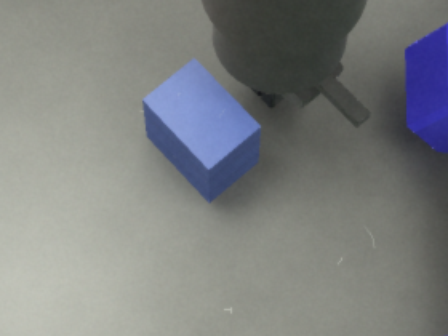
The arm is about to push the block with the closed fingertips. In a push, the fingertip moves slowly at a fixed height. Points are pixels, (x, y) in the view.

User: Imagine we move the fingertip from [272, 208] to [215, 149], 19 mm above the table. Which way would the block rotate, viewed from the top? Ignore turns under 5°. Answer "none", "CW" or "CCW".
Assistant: none
